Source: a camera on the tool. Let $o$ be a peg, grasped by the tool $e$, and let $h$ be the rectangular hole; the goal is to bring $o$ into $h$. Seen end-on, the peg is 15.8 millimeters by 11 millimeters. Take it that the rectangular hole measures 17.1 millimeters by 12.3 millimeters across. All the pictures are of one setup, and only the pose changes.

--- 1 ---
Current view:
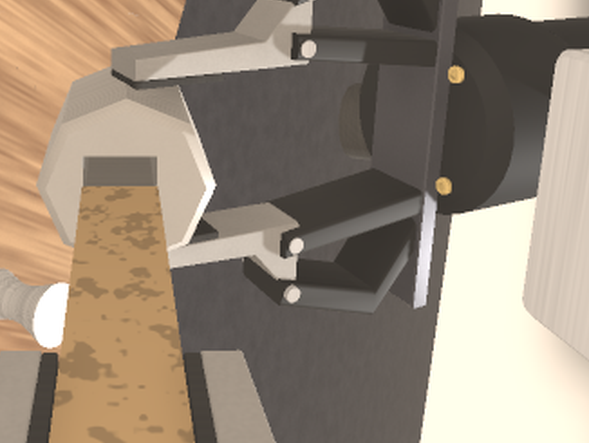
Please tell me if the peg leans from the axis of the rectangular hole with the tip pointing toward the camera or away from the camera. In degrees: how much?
0 degrees
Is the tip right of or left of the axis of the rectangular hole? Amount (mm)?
0.0 mm
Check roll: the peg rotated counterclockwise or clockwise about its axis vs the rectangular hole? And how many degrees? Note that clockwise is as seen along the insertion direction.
0 degrees

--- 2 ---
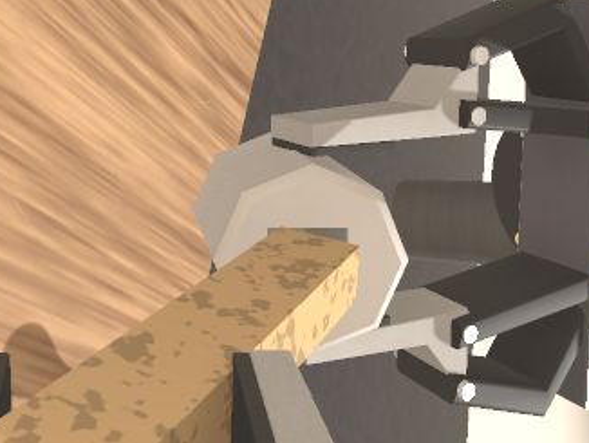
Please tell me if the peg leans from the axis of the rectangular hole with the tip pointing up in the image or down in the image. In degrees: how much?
Up, 1 degree
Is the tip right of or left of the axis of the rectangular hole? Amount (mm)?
Left, 0.6 mm
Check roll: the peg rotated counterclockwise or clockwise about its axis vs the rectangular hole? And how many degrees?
Clockwise, 3 degrees

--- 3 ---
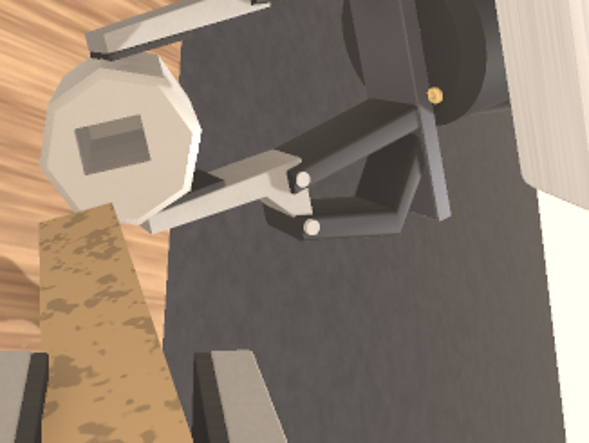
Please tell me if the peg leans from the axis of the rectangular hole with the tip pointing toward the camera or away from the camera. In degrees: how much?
Away, 3 degrees
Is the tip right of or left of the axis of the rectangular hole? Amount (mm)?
Left, 4.2 mm
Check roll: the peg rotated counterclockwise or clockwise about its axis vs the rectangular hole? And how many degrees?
Counterclockwise, 1 degree

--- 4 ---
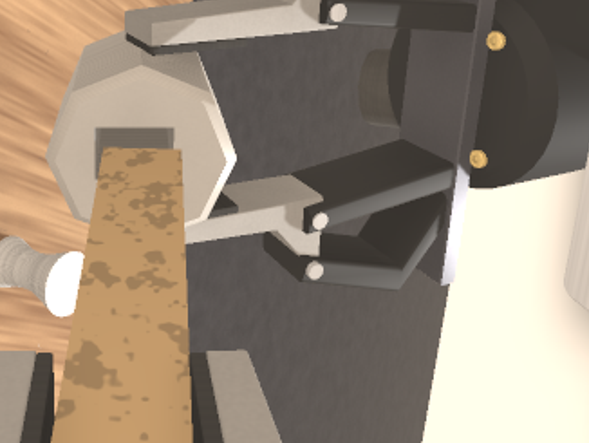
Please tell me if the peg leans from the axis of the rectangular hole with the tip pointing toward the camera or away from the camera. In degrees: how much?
Toward, 6 degrees
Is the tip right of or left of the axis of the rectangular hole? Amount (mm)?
Right, 1.7 mm
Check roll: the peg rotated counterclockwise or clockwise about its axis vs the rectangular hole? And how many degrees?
0 degrees

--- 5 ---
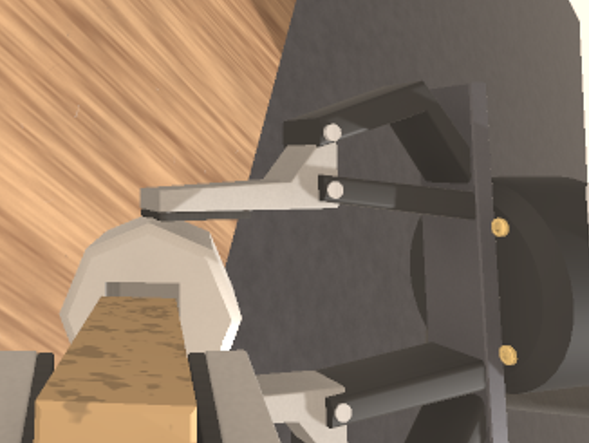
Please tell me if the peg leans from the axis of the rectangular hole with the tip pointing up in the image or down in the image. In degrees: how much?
Down, 4 degrees
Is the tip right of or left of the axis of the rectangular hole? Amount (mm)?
0.0 mm
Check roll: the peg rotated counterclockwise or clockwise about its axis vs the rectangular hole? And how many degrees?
Clockwise, 1 degree

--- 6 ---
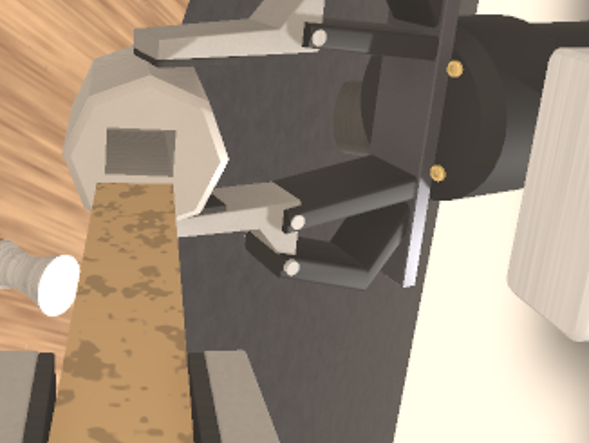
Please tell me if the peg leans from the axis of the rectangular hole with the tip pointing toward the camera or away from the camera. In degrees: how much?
0 degrees
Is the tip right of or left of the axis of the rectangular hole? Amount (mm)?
Left, 2.1 mm
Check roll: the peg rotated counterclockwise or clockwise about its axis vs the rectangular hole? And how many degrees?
Counterclockwise, 3 degrees

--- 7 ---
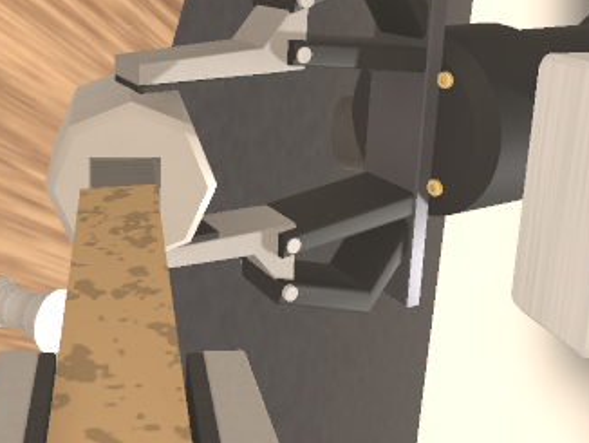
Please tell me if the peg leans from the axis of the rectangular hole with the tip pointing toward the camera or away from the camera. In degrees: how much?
Toward, 1 degree
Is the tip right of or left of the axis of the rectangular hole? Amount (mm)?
Left, 1.4 mm
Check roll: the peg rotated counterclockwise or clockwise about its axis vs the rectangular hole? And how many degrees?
Counterclockwise, 4 degrees

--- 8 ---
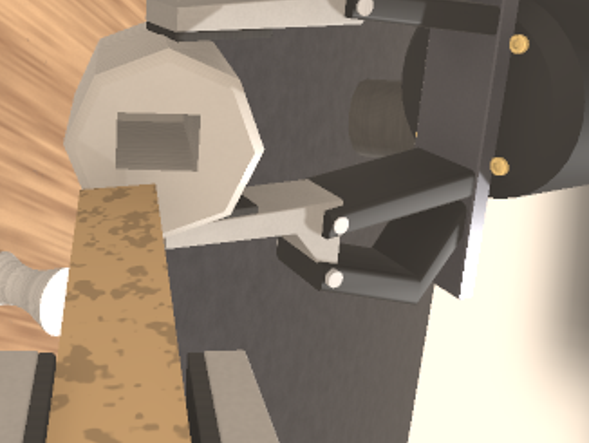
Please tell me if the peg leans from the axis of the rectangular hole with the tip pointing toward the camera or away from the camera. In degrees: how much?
0 degrees
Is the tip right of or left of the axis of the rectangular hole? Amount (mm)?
Left, 8.9 mm
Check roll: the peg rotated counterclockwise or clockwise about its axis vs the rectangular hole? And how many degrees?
Counterclockwise, 7 degrees
